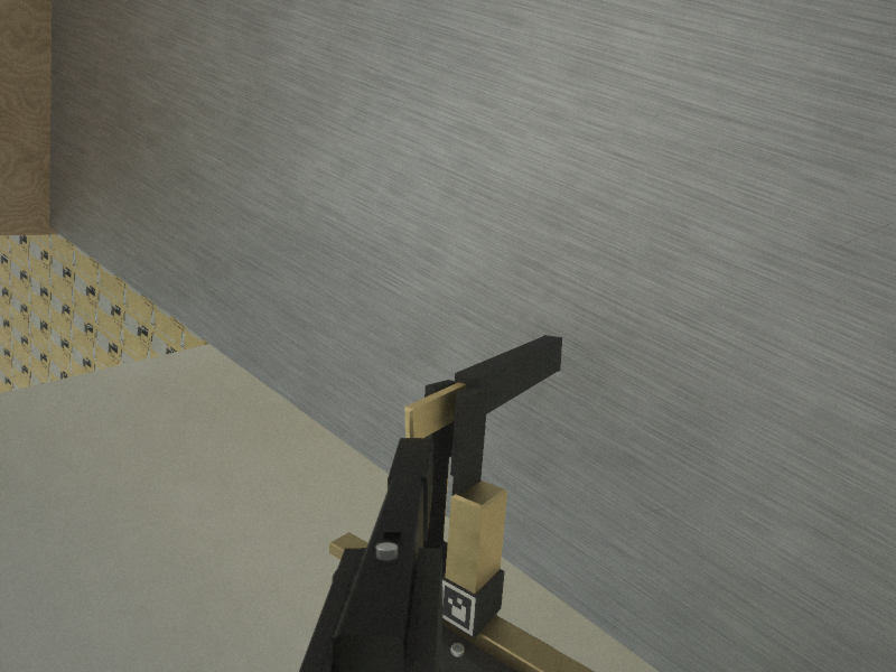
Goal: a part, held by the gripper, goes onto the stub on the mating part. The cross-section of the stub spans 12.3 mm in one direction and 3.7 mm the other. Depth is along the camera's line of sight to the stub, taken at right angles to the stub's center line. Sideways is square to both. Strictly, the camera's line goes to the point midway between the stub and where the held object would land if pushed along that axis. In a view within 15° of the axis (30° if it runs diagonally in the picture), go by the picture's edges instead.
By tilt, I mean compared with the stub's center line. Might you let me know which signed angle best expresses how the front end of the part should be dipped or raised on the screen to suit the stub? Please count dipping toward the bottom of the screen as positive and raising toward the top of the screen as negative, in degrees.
+19°
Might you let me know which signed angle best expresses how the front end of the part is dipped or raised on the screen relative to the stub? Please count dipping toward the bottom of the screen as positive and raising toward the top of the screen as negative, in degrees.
-19°
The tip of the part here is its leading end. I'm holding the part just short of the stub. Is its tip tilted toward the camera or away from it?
Away from the camera.
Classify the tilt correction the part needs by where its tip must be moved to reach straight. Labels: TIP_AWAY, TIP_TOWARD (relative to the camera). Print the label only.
TIP_TOWARD
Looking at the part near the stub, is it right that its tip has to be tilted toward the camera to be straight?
Yes
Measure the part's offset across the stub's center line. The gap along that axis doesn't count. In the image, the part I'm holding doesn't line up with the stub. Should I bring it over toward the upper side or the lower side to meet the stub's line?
upper
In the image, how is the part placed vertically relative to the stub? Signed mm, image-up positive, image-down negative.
-12.4 mm
